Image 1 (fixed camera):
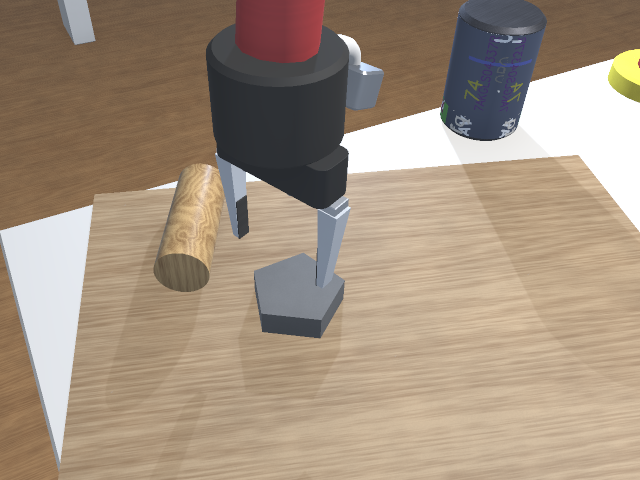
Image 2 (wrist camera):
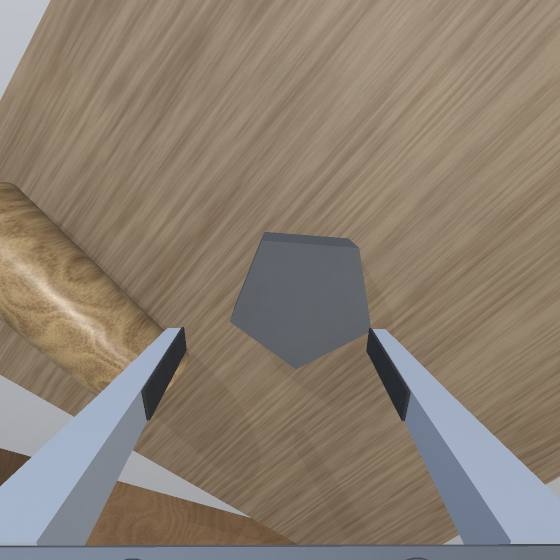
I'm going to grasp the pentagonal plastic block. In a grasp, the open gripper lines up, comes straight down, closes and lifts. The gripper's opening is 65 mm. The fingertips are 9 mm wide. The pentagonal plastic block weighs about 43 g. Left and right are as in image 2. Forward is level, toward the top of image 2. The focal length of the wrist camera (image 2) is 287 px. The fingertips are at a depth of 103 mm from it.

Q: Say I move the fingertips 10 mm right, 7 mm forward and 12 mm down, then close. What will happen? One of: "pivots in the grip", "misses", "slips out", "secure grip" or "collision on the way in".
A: misses

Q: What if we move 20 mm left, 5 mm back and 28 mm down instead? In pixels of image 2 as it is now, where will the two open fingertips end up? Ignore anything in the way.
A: (160, 314) and (303, 315)

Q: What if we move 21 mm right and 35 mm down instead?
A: (252, 298) and (389, 299)

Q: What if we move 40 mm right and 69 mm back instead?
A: (294, 475) and (441, 475)

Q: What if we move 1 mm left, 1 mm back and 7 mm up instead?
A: (176, 353) and (369, 354)
